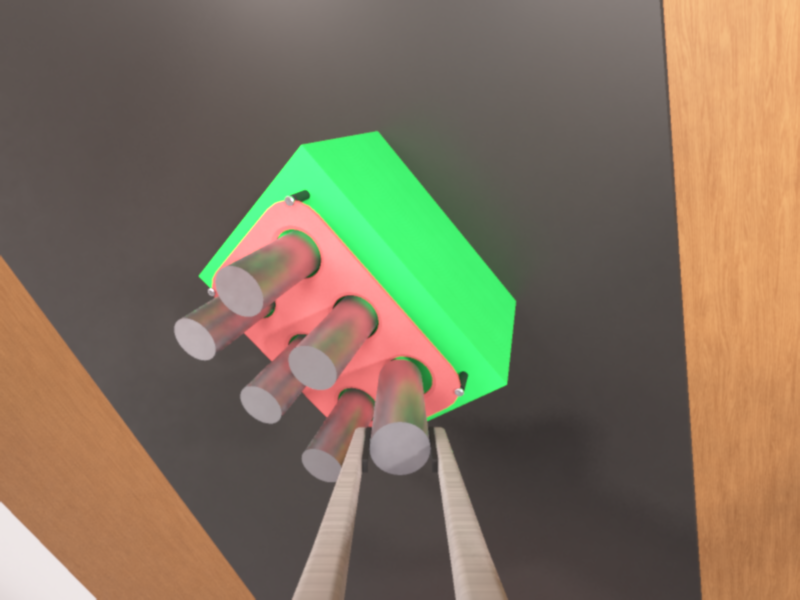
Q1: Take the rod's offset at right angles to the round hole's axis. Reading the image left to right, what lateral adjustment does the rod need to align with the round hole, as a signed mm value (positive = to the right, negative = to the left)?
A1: +3.5 mm
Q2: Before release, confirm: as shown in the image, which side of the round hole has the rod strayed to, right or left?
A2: Left
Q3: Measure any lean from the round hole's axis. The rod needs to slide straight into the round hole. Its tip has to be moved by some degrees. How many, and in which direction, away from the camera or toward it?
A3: 19 degrees, toward the camera.
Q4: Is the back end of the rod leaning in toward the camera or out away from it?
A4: toward
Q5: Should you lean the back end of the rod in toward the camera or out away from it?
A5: away
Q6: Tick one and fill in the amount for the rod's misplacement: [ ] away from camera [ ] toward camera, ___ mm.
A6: Toward camera, 1.8 mm
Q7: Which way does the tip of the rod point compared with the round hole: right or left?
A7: Left
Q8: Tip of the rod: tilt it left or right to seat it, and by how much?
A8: Right by 12°
